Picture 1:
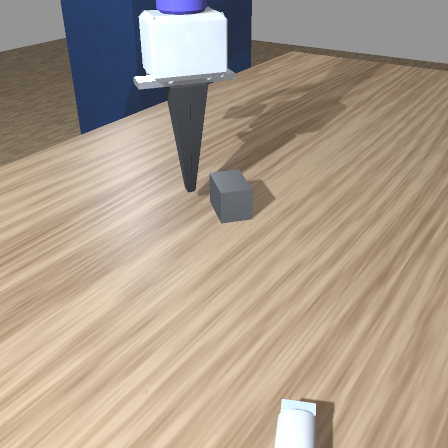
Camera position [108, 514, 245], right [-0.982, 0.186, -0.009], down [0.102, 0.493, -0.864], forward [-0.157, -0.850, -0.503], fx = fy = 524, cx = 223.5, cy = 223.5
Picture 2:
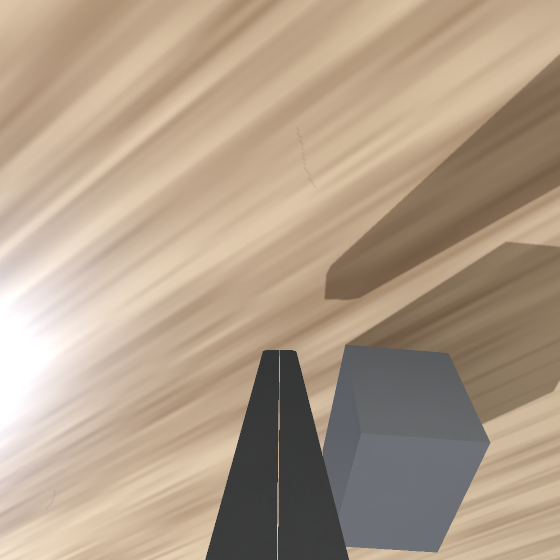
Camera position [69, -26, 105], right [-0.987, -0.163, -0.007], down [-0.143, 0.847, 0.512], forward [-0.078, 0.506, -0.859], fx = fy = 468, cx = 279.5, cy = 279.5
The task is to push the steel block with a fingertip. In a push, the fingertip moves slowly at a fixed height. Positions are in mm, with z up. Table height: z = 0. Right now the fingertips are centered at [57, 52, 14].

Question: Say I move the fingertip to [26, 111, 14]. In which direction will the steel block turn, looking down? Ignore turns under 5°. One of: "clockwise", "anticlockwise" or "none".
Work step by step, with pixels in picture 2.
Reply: The push goes from [279, 361] to [342, 512].
In picture 2, it goes mostly down.
The center of mass is at [390, 447]. Projected to the push's height, it's at [389, 441].
The push's line passes left of the center of mass.
Pushing down, left of the center of mass, turns it counterclockwise.
Answer: anticlockwise
